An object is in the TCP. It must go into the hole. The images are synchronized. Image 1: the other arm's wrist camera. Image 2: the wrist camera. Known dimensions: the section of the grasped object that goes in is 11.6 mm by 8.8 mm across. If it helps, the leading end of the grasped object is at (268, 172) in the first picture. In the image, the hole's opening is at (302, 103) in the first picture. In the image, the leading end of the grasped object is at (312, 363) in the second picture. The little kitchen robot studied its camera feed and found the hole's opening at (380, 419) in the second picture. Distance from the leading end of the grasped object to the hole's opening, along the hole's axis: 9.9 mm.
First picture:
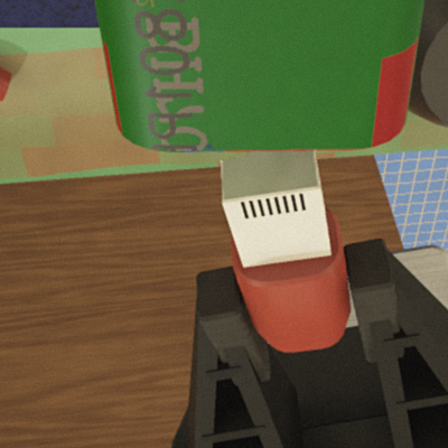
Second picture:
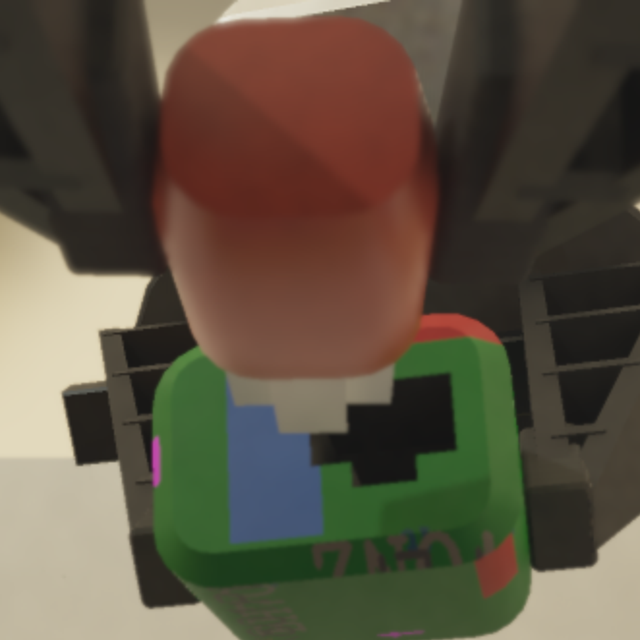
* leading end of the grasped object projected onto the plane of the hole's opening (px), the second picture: (334, 414)
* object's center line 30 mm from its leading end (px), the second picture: (296, 184)
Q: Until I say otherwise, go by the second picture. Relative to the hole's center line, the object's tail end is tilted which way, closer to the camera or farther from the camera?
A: closer
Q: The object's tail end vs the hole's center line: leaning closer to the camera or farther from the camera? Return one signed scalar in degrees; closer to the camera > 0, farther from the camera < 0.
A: 10
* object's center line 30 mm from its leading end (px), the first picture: (298, 296)
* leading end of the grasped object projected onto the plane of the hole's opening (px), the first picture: (268, 109)
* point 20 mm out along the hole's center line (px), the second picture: (340, 304)
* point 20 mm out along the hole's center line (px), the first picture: (298, 223)
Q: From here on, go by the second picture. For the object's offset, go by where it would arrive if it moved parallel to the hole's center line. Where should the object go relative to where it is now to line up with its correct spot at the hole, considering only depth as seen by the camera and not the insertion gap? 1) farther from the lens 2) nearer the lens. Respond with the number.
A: 2
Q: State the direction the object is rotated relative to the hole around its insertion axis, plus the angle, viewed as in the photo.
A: clockwise, 3°
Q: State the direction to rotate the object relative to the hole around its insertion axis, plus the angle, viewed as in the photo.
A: counterclockwise, 3°
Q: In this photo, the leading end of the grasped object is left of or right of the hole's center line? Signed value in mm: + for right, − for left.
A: -3.4
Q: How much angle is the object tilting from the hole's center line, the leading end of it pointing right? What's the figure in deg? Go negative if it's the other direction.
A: -6
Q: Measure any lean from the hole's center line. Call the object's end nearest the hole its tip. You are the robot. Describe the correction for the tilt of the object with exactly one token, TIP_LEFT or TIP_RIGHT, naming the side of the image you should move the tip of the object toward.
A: TIP_RIGHT
